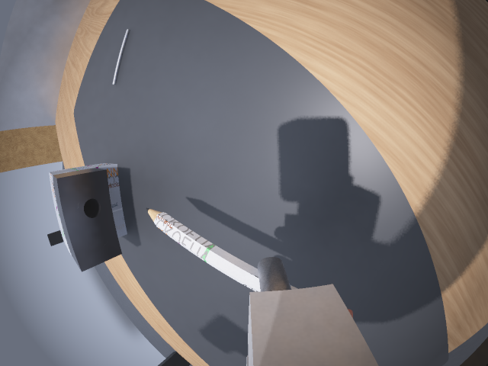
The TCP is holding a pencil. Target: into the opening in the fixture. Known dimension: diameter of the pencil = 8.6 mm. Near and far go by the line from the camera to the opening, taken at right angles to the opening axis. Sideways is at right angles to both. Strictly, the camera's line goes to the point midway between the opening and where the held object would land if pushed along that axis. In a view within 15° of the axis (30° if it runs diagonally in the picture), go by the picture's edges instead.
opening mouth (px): (92, 208)
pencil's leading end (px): (146, 208)
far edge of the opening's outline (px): (99, 212)
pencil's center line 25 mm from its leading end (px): (178, 232)
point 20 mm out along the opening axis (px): (99, 213)
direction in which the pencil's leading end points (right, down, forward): [-0.85, -0.36, 0.38]
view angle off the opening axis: 21 degrees
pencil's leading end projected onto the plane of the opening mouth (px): (98, 189)
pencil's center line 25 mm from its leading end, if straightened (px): (177, 219)
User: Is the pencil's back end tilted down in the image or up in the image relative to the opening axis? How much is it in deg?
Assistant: 12 degrees down
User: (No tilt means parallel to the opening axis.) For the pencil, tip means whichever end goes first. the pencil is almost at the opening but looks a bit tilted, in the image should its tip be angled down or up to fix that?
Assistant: its tip should be angled down.
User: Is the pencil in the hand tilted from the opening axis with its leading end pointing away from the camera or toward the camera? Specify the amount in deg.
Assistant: 11 degrees toward
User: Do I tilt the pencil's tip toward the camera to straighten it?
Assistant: No.
